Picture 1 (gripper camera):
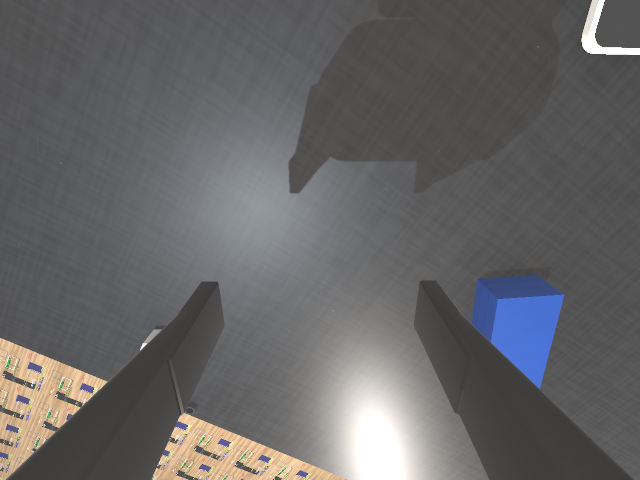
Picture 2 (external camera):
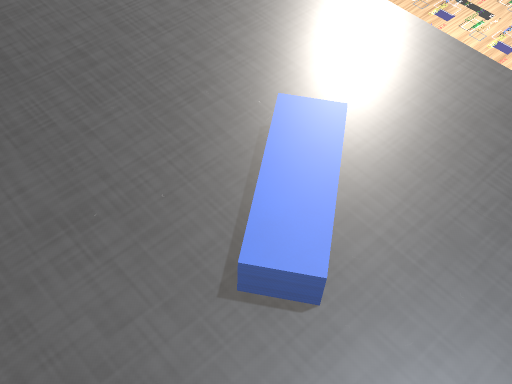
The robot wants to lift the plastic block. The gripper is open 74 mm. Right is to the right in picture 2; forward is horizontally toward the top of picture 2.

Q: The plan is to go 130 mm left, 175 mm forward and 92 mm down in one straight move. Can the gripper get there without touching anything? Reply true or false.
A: false
